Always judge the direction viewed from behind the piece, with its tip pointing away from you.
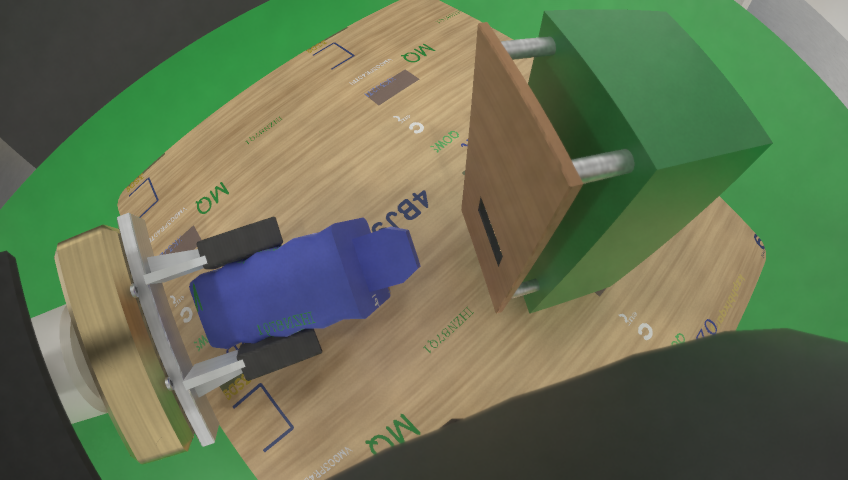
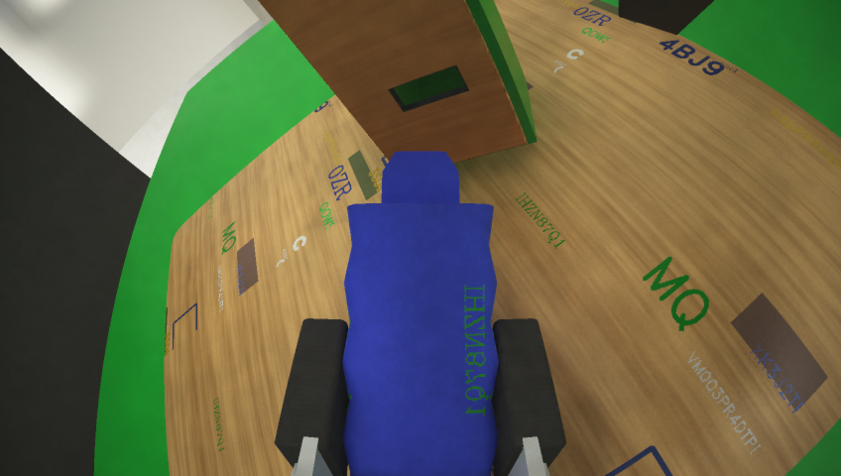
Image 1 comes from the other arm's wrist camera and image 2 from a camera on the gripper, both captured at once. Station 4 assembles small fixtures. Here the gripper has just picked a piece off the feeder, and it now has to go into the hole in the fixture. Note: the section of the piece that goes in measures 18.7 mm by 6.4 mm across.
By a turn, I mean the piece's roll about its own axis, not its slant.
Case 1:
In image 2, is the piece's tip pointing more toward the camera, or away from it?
away
